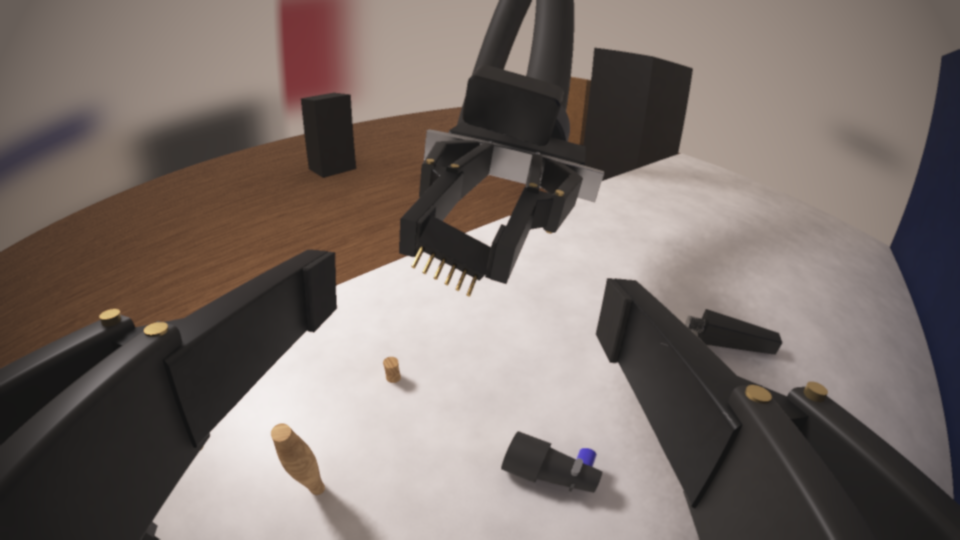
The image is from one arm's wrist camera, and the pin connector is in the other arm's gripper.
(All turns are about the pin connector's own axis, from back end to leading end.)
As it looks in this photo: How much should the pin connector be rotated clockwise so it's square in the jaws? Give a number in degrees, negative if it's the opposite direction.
-20.4
